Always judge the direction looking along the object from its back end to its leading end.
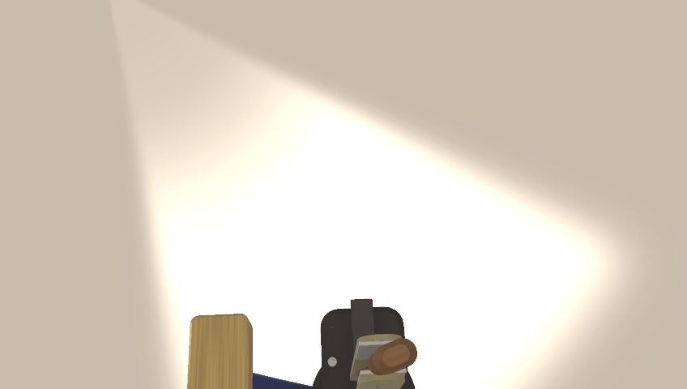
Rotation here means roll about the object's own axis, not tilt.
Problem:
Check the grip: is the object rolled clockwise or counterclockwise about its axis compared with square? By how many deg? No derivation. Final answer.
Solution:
clockwise, 18.7°
